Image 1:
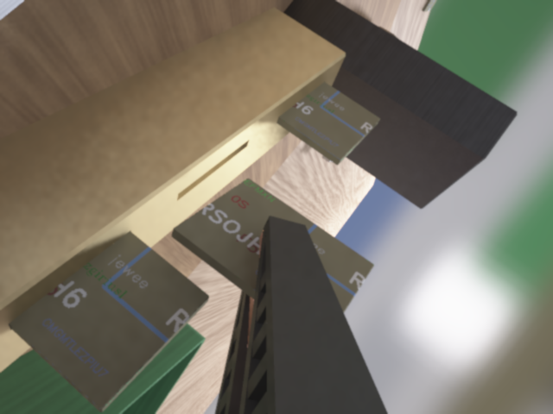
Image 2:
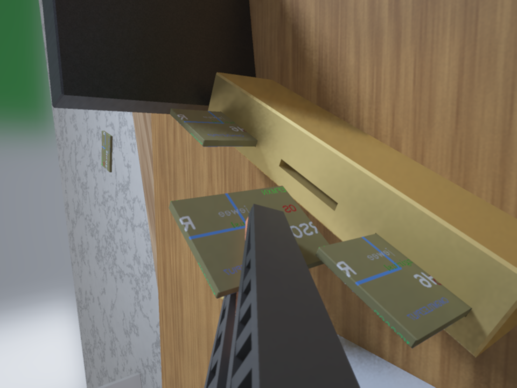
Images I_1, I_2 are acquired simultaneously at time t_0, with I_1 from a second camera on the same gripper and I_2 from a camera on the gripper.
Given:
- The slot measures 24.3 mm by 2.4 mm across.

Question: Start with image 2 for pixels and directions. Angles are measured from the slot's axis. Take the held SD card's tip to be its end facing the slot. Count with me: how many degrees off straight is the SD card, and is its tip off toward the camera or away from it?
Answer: 2 degrees, toward the camera.

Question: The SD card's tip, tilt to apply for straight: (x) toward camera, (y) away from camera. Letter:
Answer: y

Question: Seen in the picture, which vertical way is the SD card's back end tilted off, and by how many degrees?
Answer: Down, 2°

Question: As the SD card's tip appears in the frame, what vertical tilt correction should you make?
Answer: Tip tilted down

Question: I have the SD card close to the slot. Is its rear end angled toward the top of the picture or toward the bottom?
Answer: Bottom

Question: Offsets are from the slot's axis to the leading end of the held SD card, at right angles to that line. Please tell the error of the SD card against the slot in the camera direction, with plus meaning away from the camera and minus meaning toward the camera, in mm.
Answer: -6.2 mm

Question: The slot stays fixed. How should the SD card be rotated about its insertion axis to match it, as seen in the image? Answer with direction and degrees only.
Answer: counterclockwise 11 degrees

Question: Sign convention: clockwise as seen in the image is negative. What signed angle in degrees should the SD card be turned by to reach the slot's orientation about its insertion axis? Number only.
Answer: 11

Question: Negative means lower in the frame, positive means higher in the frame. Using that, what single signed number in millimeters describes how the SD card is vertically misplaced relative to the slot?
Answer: -9.8 mm
